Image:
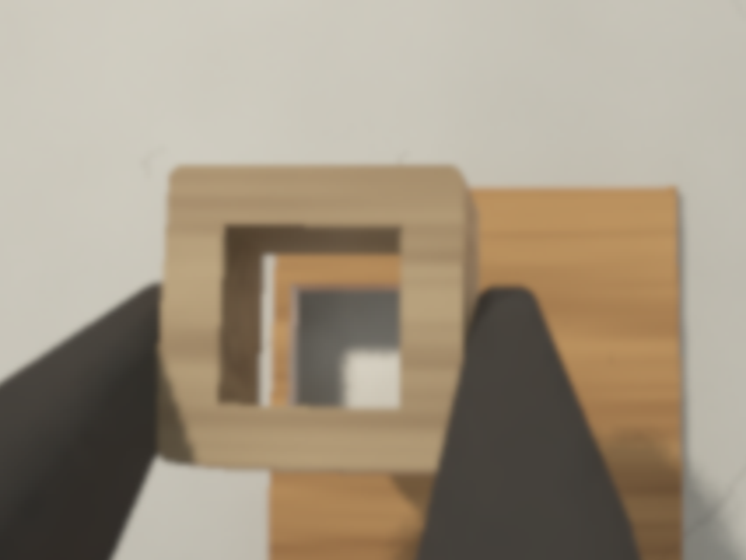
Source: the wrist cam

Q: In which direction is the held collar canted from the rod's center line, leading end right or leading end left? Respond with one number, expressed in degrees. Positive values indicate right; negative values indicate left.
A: 0

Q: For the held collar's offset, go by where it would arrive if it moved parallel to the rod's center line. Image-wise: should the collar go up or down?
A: Down

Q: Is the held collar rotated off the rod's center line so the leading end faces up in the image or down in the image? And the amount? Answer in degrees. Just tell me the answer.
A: 0°

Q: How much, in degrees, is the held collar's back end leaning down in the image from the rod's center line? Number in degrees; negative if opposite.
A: 0

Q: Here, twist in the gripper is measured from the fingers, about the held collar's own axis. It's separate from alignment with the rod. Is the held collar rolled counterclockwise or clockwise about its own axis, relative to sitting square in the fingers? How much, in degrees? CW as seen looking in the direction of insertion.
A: 0°

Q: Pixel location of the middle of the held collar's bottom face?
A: [342, 336]

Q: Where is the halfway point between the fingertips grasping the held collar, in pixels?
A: [339, 319]

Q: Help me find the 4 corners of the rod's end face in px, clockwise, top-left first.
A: [297, 290], [414, 291], [413, 409], [295, 407]

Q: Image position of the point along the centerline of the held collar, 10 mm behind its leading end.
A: [324, 324]

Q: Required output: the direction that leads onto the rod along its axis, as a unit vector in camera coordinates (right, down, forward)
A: [0.01, 0.31, 0.95]

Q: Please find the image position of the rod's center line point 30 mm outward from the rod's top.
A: [298, 312]

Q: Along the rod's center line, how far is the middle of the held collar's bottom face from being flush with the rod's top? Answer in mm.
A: Can't tell exactly from nearly end-on: roughly 0 to 14 mm. A side view would settle it.

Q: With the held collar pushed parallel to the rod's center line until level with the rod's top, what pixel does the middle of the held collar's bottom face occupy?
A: [349, 341]

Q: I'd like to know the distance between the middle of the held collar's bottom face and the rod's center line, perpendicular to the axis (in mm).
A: 1.0
